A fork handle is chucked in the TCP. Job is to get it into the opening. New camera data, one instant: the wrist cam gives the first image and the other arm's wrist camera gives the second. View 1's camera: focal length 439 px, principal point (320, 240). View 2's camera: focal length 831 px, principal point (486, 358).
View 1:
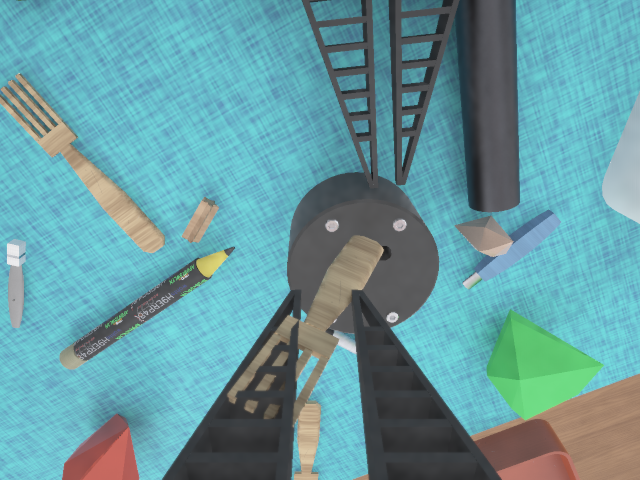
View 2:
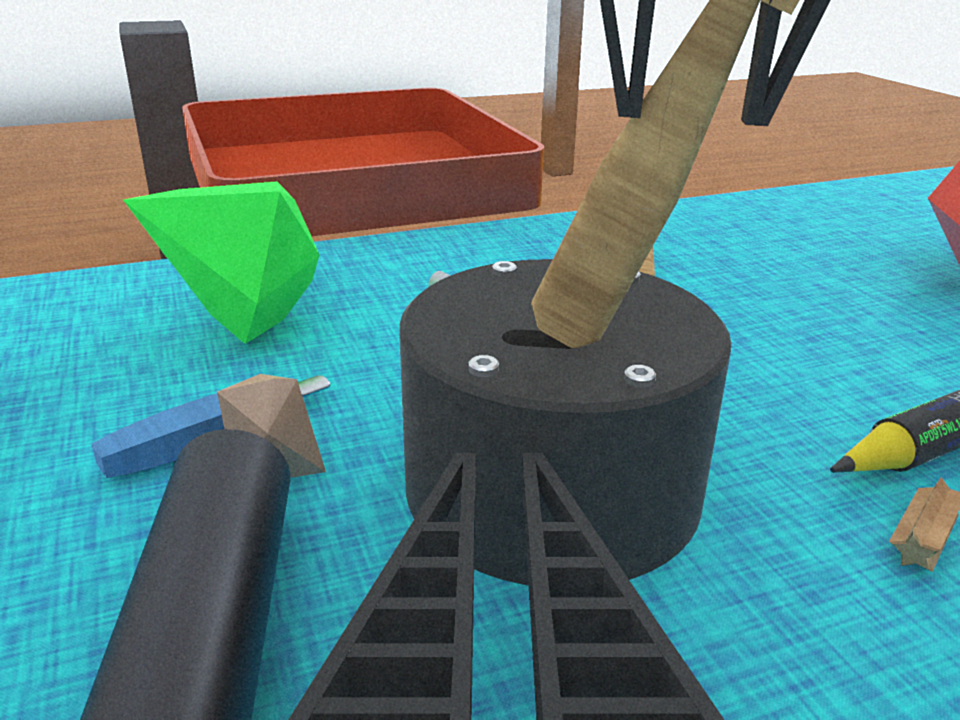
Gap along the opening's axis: 5.3 mm
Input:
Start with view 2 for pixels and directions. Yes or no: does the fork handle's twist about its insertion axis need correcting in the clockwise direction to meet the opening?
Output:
No
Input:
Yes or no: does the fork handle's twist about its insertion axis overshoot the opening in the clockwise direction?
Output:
Yes
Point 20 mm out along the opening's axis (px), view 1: (379, 273)
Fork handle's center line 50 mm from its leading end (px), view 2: (677, 110)
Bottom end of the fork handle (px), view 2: (557, 335)
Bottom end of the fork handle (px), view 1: (368, 242)
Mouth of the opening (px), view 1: (373, 253)
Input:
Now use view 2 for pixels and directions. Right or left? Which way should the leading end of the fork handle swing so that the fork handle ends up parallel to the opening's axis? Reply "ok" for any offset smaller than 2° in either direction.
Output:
Right
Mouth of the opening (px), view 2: (542, 338)
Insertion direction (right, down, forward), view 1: [-0.03, -0.41, 0.91]
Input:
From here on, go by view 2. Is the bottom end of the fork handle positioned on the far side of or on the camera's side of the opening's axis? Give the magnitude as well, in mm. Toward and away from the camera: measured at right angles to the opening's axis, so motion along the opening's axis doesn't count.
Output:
Camera's side, 8.5 mm
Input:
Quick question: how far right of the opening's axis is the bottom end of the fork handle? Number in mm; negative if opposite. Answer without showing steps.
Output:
+3.2
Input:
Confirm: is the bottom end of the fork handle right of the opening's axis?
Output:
Yes
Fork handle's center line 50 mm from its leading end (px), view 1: (334, 296)
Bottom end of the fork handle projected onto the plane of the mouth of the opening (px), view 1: (367, 237)
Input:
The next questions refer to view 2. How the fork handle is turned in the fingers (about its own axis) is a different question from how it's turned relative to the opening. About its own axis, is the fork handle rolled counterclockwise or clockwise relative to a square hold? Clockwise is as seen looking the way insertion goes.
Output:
Clockwise
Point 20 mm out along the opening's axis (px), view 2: (547, 253)
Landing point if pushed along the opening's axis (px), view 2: (556, 358)
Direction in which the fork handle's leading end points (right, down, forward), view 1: [0.35, -0.39, 0.85]
